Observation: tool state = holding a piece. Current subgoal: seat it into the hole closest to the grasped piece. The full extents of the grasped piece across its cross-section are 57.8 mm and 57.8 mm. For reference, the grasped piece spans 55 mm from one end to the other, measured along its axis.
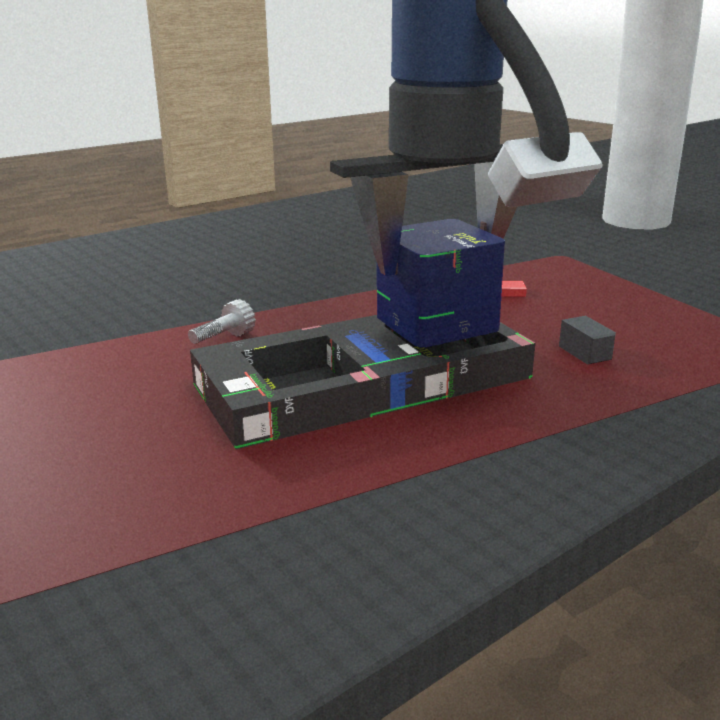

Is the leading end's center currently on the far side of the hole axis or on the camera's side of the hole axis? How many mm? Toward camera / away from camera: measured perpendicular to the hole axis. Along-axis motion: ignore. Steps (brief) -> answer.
Leading end at [436, 323], hole at [444, 331]
Gap along the axis ≈ 6.6 mm
Pushed straight in, it lands at [436, 333]
Its miss has a component of 1.7 px towards the camera
Scale that way ≈ 0.63 px/mm
Offset = 1.7 / 0.63 = 2.7 mm
Final answer: camera's side, 2.7 mm
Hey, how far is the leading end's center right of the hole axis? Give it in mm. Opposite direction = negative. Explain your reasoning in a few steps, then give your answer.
Leading end at [436, 323], hole at [444, 331]
Gap along the axis ≈ 6.6 mm
Pushed straight in, it lands at [436, 333]
Its miss has a component of 8.1 px left
Scale that way ≈ 1.62 px/mm
Offset = 8.1 / 1.62 = 5.0 mm
Final answer: -5.0
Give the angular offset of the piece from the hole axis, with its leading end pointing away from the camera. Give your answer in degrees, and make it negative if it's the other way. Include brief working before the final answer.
If it were straight, the piece would be seen about 68° from end-on
It's seen about 68° from end-on
Its tail end leans 68 - 68 = 0°
Final answer: 0
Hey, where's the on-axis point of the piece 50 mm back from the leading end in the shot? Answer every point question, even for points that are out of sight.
[438, 244]
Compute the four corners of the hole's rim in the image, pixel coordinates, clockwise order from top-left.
[380, 323], [459, 308], [512, 340], [427, 358]
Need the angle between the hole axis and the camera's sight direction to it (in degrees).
67°
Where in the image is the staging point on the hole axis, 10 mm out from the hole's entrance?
[445, 316]
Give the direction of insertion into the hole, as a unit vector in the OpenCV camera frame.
[0.01, 0.90, 0.43]
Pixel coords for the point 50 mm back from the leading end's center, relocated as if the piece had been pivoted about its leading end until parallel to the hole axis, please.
[439, 244]
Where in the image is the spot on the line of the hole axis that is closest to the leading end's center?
[445, 321]
